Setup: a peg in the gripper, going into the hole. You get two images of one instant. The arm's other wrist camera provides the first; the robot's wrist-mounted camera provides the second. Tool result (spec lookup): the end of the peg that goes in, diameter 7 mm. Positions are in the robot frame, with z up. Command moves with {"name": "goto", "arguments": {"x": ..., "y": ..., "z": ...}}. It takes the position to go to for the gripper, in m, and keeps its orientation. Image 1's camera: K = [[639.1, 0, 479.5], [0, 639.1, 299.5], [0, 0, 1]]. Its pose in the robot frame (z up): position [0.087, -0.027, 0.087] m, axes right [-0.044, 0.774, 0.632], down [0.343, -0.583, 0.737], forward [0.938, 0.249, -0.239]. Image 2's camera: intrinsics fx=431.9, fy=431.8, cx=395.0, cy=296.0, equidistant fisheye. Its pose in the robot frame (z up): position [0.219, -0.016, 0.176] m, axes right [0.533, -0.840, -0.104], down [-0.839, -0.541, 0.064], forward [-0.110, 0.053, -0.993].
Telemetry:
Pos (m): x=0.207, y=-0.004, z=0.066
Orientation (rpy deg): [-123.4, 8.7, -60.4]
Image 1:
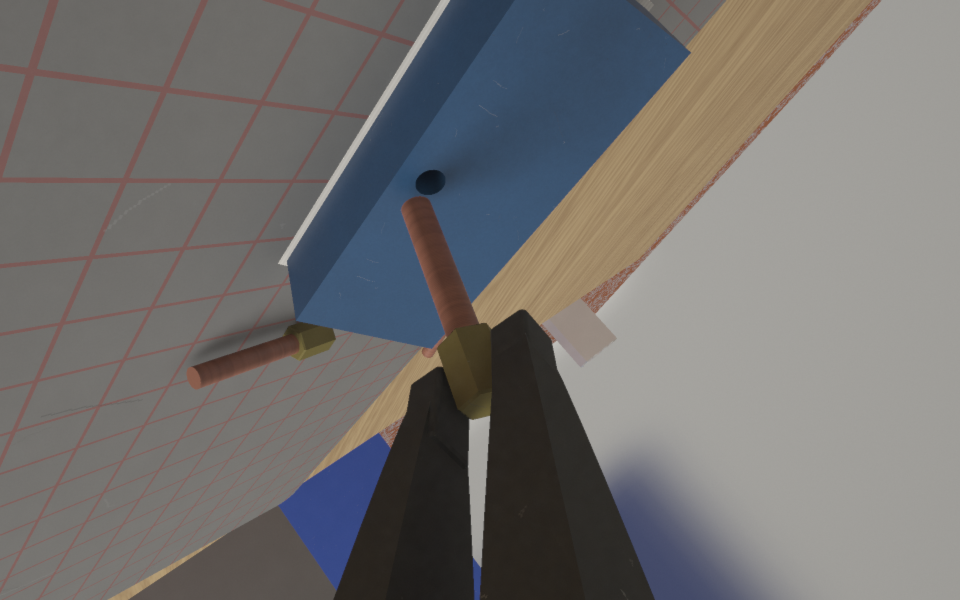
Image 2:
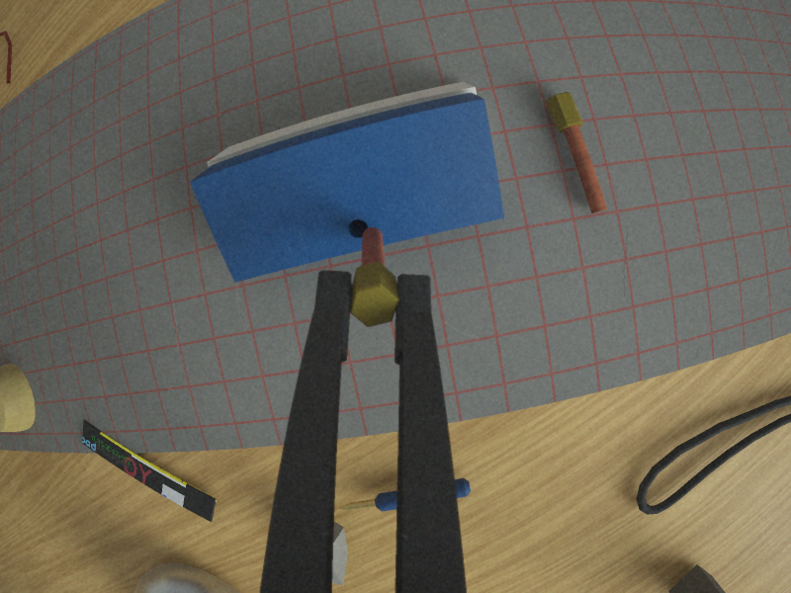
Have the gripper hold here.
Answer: {"name": "goto", "arguments": {"x": 0.207, "y": -0.004, "z": 0.066}}

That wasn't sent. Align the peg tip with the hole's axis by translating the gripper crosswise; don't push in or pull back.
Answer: {"name": "goto", "arguments": {"x": 0.205, "y": 0.001, "z": 0.067}}

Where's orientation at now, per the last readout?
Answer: [-123.4, 8.7, -60.4]
